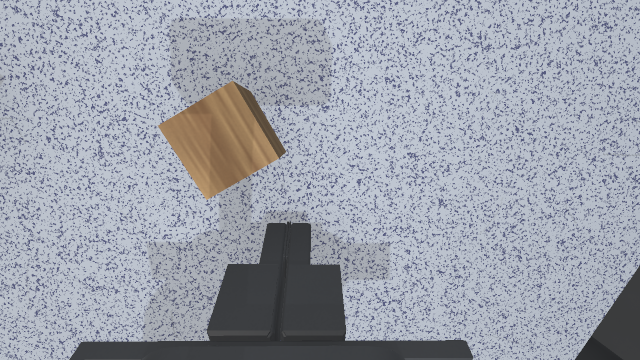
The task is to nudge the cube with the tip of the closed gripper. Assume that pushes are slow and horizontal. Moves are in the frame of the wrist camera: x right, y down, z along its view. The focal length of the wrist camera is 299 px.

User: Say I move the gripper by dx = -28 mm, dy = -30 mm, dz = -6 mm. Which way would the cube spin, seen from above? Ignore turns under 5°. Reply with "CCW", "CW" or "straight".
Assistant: CW
